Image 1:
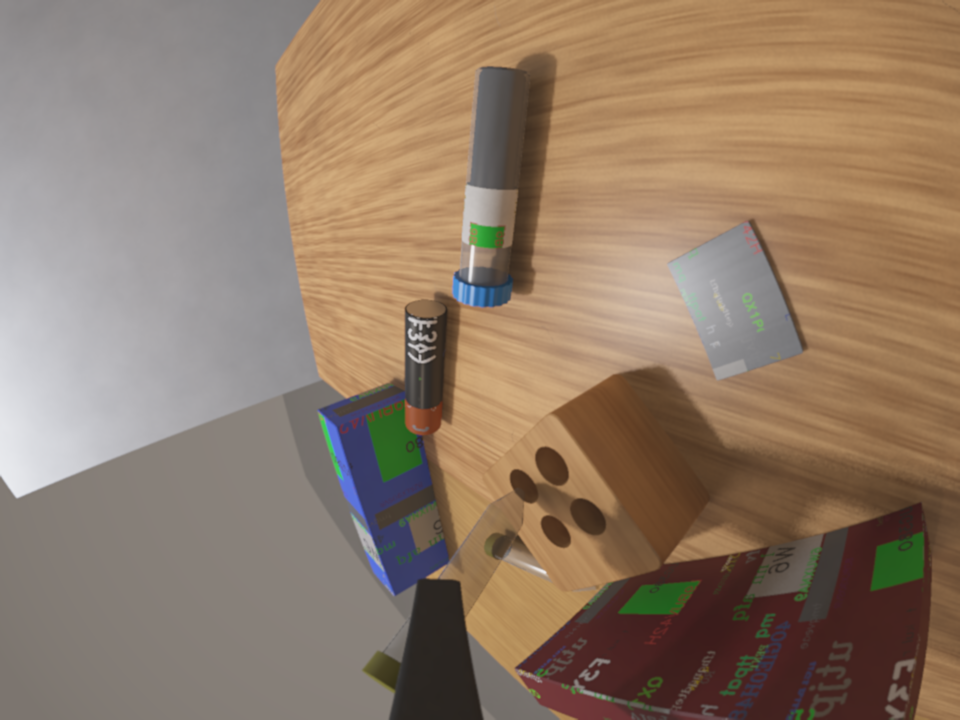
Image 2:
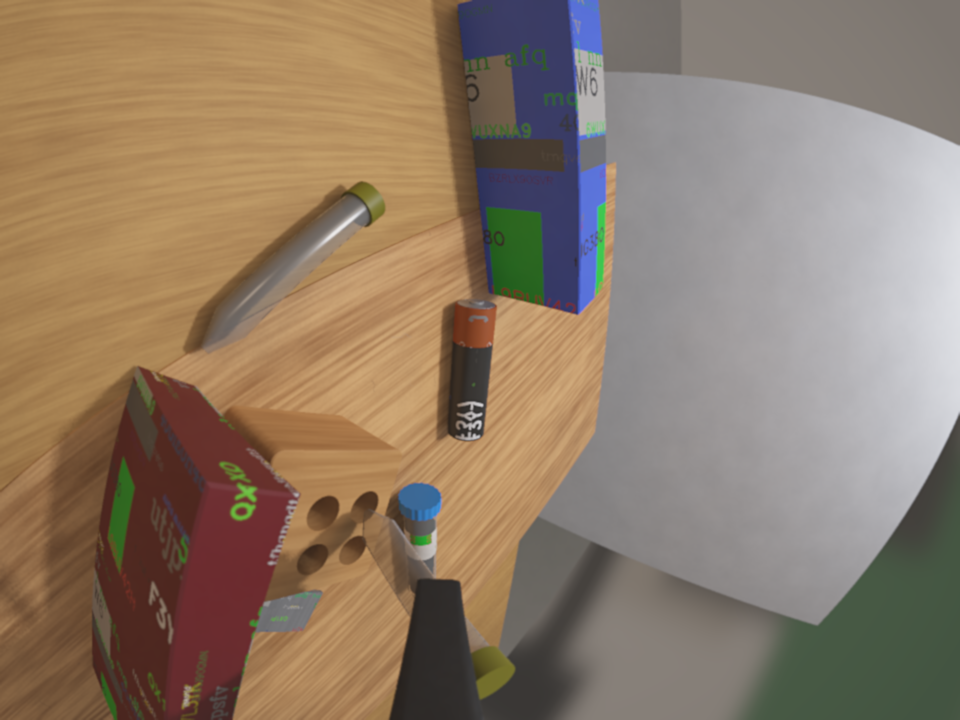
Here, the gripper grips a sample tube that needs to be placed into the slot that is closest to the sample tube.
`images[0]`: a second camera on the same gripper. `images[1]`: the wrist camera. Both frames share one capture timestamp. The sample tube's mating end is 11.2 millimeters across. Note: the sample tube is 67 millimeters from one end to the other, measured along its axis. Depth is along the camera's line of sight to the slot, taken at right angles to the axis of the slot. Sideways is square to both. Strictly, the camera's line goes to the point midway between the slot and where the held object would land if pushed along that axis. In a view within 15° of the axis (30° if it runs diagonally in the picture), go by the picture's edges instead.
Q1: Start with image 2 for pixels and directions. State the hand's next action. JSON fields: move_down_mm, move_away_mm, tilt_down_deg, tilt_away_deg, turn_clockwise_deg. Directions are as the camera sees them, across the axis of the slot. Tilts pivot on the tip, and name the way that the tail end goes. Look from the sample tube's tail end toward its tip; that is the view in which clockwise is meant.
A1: {"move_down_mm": -0.8, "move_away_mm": 0.3, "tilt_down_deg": -16, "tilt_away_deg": 14, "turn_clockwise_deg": 0}
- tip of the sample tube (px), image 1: (520, 491)
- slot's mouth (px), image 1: (523, 486)
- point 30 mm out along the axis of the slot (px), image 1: (443, 538)
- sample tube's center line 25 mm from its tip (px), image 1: (479, 556)
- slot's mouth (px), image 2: (364, 507)
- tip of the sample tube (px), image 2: (367, 512)
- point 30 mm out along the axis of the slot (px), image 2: (436, 557)
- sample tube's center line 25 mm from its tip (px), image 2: (401, 565)
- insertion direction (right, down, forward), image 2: [-0.81, -0.28, 0.52]
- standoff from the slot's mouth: 2 mm
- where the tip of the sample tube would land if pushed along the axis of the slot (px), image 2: (363, 509)
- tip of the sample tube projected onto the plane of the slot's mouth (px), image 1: (525, 487)
